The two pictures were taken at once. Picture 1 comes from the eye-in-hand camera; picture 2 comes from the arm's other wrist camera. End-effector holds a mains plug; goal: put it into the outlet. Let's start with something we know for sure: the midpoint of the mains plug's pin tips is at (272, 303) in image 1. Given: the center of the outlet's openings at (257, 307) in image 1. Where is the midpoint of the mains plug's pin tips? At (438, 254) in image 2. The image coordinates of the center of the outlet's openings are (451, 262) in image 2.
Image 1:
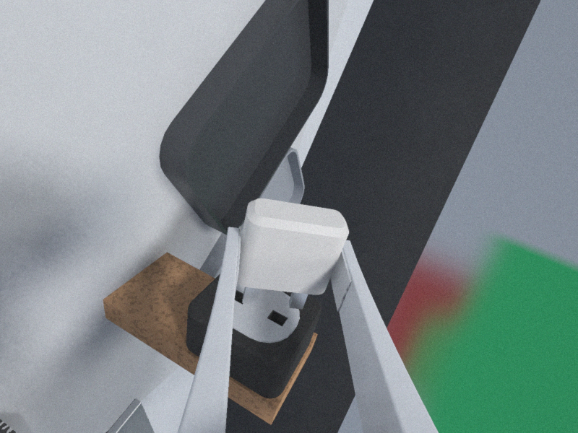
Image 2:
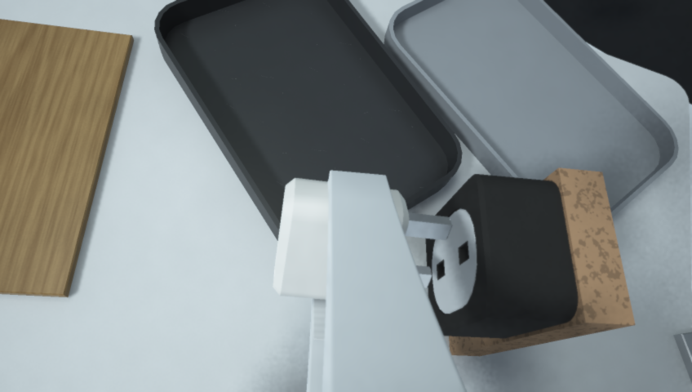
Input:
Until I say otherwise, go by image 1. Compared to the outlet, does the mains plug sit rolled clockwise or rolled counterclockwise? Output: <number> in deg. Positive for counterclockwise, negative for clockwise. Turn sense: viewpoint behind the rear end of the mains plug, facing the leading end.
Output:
+30.7
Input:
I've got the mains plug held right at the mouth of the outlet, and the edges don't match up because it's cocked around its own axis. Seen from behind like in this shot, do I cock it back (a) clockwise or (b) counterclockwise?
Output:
a
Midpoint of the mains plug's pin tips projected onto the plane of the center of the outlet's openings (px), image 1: (270, 313)
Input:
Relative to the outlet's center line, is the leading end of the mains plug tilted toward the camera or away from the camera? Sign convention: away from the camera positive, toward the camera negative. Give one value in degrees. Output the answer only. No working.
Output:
-0.7
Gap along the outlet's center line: 6.9 mm
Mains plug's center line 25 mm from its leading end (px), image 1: (284, 264)
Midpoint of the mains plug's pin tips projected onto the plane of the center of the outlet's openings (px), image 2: (458, 255)
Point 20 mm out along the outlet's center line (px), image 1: (264, 278)
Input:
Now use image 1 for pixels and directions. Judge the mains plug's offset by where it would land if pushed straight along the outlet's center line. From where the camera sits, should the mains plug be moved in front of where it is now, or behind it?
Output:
behind
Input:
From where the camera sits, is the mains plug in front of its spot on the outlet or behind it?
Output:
in front
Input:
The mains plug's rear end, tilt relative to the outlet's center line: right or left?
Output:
Right
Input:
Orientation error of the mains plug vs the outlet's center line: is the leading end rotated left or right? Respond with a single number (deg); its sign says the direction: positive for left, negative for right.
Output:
+2.0
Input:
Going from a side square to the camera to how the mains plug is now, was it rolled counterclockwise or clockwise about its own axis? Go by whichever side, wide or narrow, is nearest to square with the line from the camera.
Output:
Counterclockwise
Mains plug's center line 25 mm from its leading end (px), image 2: (365, 246)
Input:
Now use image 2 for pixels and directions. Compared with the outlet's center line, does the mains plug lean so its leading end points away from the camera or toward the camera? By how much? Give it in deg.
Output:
1.2° away
